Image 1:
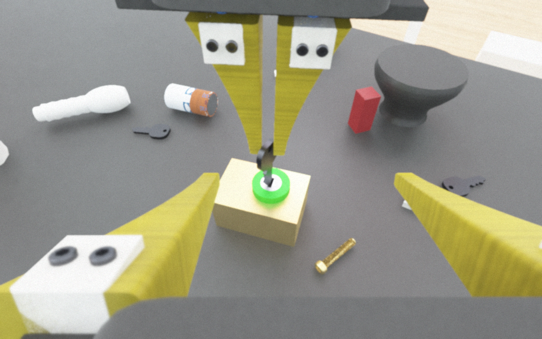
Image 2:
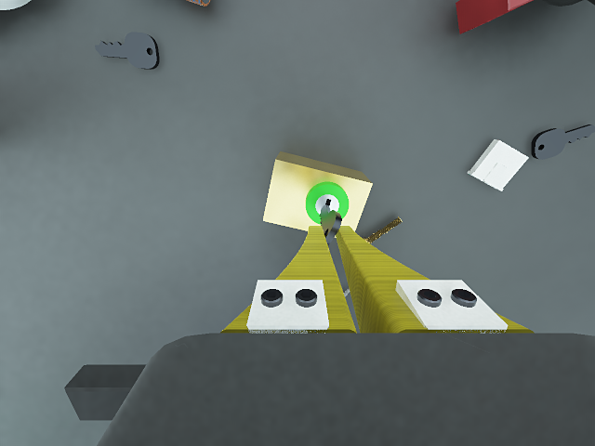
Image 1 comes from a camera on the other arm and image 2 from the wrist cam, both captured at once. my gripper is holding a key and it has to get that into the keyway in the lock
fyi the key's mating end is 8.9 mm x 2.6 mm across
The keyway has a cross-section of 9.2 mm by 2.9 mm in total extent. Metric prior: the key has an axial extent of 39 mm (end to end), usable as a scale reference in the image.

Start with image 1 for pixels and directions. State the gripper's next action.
Twist the key 15.3° counterclockwise, as seen from its back end. Shift the key 2.7 mm right and 1.9 mm farther from the camera. Then push it straight in.
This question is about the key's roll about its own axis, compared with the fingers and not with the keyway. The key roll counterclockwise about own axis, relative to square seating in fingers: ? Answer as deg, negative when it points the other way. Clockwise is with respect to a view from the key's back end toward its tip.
-28.9
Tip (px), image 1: [267, 183]
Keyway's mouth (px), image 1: [271, 182]
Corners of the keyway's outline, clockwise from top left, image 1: [270, 177], [274, 178], [271, 187], [267, 187]
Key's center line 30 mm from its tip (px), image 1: [267, 154]
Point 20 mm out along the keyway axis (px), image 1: [270, 164]
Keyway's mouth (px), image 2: [327, 205]
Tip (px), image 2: [323, 209]
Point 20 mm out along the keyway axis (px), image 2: [330, 217]
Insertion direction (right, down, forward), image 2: [0.03, -0.40, 0.91]
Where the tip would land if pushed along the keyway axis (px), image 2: [323, 208]
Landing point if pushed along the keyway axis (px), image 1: [267, 184]
